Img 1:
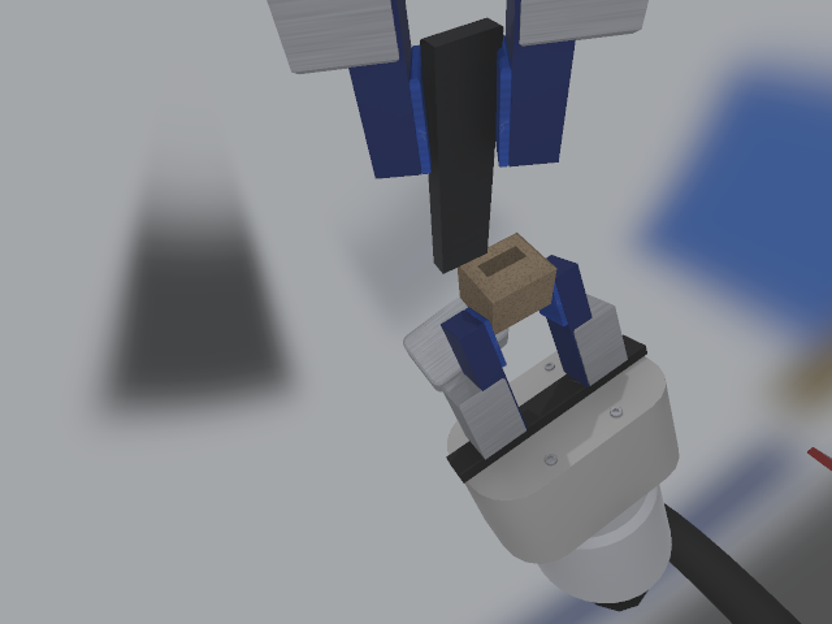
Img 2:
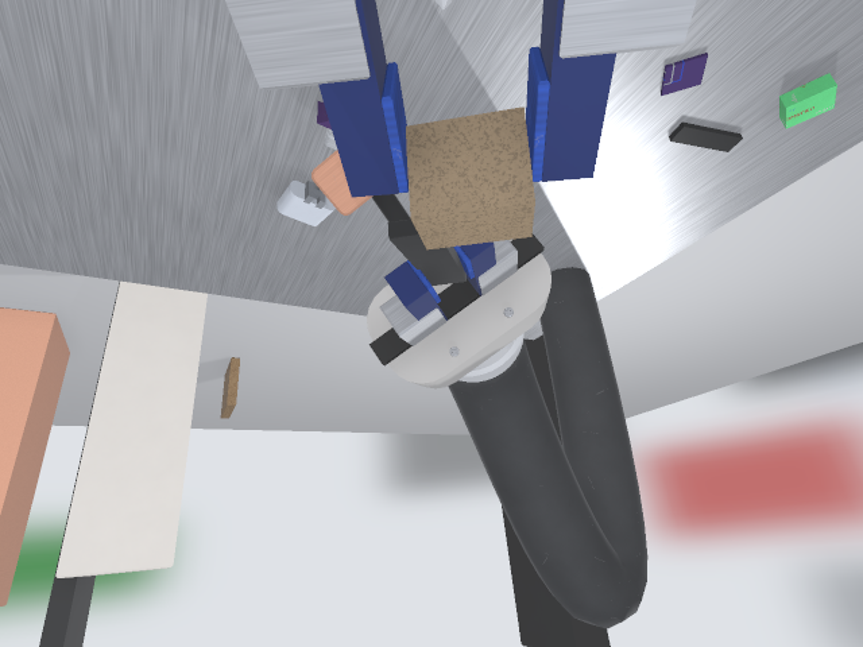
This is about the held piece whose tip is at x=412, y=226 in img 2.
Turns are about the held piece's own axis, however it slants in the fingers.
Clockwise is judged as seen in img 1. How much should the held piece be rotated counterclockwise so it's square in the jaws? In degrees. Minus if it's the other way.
-31
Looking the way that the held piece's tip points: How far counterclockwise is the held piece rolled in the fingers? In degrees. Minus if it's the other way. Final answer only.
31
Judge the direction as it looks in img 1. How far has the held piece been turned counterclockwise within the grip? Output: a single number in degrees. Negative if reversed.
31
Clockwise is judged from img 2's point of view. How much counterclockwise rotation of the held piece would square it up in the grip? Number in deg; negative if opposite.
31
